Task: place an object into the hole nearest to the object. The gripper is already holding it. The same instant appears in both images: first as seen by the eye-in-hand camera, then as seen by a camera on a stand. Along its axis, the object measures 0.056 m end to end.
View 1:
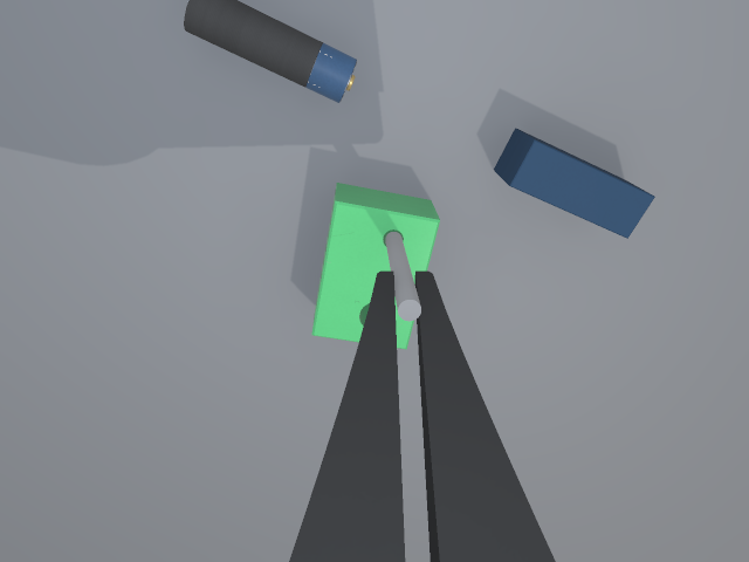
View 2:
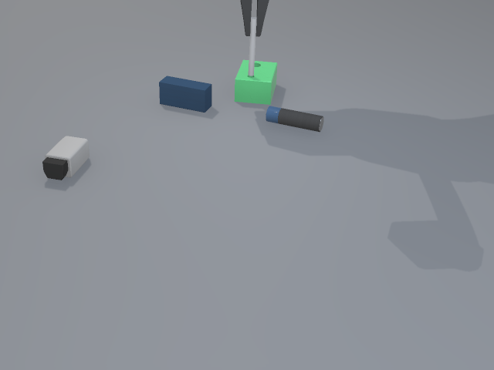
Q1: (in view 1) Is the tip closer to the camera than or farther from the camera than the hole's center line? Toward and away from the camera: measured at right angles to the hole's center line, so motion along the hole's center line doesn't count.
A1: closer
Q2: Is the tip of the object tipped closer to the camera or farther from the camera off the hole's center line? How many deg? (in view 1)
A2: 4° farther
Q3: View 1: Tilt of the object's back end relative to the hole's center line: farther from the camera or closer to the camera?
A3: closer
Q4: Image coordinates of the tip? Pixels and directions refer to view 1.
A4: [393, 239]
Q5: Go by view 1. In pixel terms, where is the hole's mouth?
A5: [393, 239]
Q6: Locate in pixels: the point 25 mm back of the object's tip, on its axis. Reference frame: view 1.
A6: [399, 265]
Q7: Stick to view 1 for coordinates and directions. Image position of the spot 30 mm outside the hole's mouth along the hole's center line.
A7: [400, 277]
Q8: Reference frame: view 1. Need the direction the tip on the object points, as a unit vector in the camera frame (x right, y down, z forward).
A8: [-0.05, -0.36, 0.93]
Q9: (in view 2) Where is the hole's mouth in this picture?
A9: [250, 76]
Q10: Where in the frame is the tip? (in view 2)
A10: [251, 74]
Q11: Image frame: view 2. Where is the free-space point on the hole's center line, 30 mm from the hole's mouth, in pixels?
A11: [252, 45]
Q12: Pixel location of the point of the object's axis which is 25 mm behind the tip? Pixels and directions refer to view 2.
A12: [252, 50]
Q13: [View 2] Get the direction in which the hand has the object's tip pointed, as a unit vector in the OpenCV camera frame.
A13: [-0.04, 0.82, 0.58]
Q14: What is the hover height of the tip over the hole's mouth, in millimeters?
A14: 2
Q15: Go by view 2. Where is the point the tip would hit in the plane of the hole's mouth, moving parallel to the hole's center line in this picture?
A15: [250, 76]
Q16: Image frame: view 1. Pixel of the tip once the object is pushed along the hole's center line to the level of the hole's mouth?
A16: [393, 237]
